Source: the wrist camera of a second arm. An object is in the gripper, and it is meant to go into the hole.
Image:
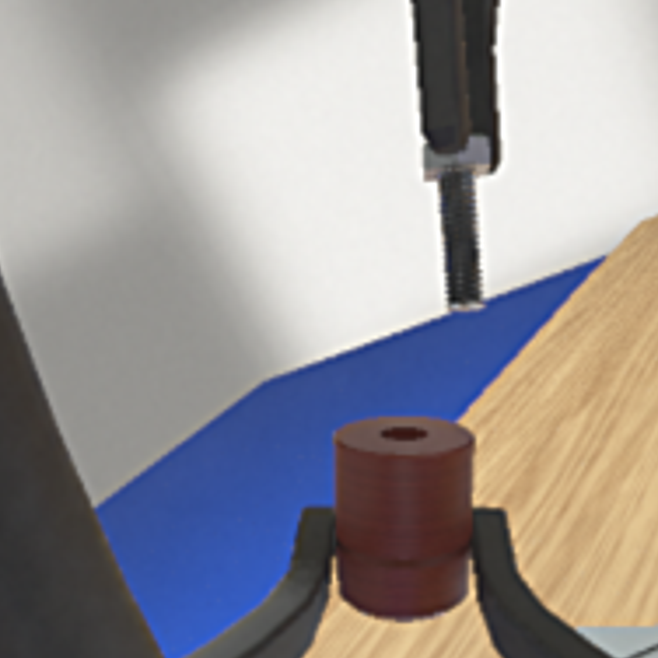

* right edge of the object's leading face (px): (485, 306)

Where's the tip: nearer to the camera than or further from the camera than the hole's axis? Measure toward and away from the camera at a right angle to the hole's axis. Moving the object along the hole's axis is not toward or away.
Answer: further

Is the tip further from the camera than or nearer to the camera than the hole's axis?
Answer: further
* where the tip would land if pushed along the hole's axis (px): (462, 403)

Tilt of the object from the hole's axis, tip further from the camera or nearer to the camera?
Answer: nearer

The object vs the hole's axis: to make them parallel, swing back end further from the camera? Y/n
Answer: no
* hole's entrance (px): (404, 433)

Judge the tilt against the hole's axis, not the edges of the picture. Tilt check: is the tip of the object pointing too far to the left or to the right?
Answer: right

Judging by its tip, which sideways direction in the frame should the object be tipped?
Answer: Left
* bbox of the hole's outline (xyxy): [379, 427, 429, 440]
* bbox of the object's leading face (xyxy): [445, 305, 485, 311]
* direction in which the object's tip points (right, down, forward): [0.08, 0.99, 0.13]
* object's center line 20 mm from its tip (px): (455, 166)

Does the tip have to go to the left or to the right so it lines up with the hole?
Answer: left

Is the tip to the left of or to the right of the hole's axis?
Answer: right
